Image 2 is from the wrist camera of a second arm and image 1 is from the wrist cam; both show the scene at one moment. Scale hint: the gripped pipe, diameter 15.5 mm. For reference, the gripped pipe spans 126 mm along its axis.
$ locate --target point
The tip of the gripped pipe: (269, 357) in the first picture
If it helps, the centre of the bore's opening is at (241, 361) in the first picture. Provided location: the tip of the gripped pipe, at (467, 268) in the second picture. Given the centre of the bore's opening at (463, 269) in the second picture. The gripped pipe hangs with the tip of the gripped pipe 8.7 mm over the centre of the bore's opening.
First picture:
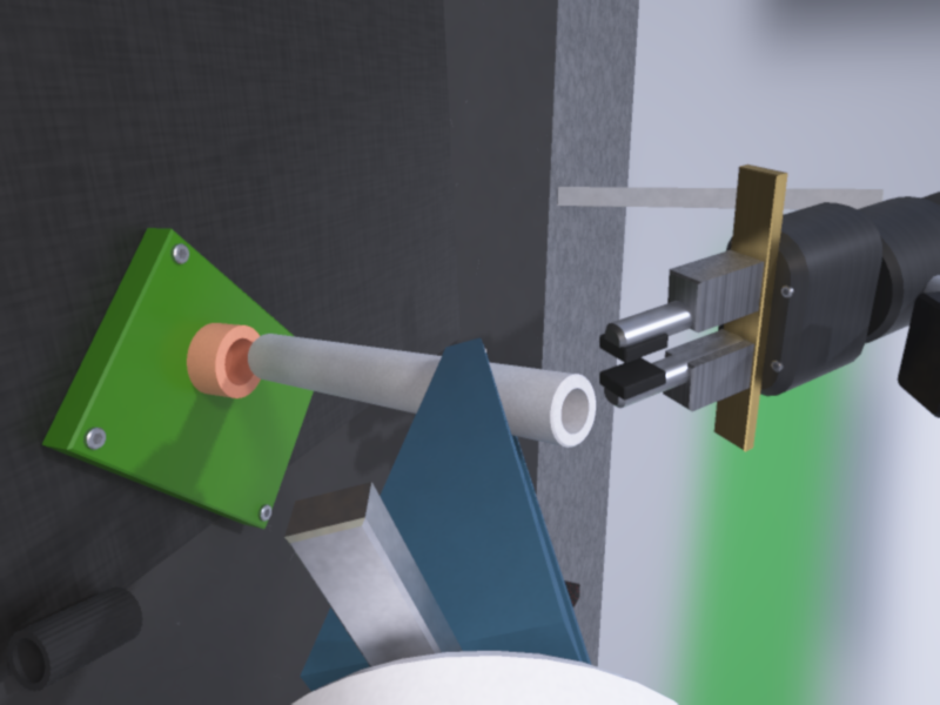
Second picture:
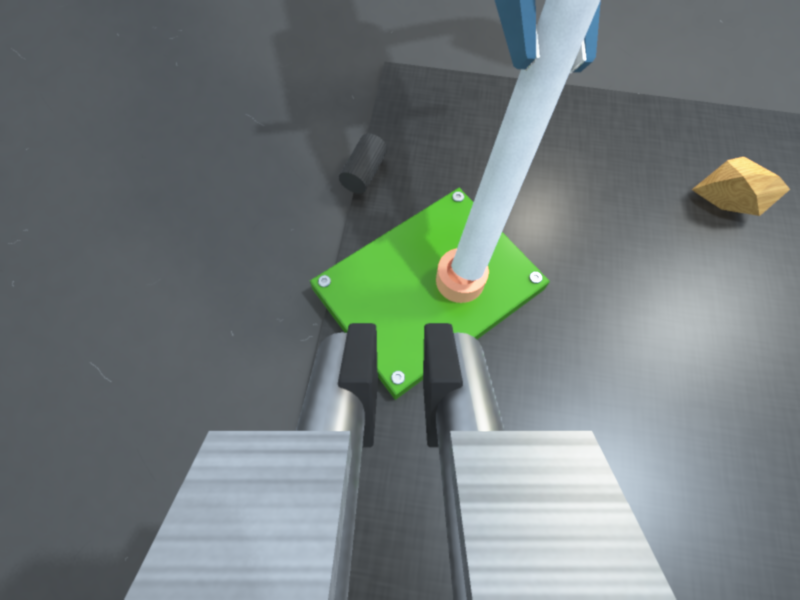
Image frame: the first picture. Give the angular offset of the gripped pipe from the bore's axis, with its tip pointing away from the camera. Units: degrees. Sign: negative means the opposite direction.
22
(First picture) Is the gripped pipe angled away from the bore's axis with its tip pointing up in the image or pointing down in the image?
up
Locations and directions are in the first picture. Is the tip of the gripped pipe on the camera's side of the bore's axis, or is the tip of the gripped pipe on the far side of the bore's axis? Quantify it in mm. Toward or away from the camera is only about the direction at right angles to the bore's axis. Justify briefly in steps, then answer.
The first picture: tip at (269, 357), bore at (241, 361)
The second picture: tip at (467, 268), bore at (463, 269)
Let g be the gap along the axis, d the offset away from the first picture's camera, and s the offset downward in the first picture
s ≈ -2.7 mm
In the first picture it looks 8.6 mm out along the axis: 0.77 g + 0.64 d = 8.6
In the second picture it looks 1.1 mm out along the axis: 0.49 g - 0.84 d + 0.23 s = 1.1
Solving: g = 8.7 mm, d = 3.0 mm
=> far side, 3.0 mm
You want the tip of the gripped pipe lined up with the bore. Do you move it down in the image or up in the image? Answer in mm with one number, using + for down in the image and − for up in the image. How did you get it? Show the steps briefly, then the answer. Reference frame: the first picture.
Tip at (269, 357), bore at (241, 361)
Gap along the axis ≈ 8.7 mm
Pushed straight in, it lands at (248, 354)
Its miss has a component of 8.1 px up in the image
Scale that way ≈ 2.99 px/mm
Offset = 8.1 / 2.99 = 2.7 mm
=> 2.7
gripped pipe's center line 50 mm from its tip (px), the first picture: (359, 372)
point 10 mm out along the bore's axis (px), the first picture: (265, 364)
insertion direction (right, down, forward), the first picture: [-0.92, -0.09, 0.37]
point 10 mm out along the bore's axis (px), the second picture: (466, 259)
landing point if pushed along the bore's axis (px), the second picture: (465, 277)
